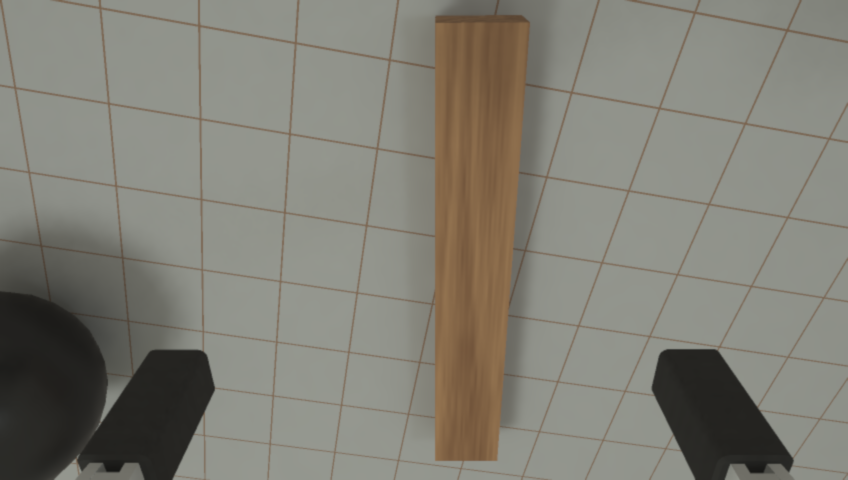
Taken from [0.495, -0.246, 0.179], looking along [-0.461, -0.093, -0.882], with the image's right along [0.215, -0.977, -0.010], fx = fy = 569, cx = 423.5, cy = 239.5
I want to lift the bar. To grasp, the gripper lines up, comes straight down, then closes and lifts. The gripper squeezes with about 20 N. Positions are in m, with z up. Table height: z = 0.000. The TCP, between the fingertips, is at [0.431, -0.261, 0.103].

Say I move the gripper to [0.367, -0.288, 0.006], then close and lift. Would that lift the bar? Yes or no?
Yes

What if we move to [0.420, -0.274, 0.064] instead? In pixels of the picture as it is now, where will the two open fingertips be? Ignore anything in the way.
[318, 307] and [630, 306]

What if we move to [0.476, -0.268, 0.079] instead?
[310, 87] and [749, 84]
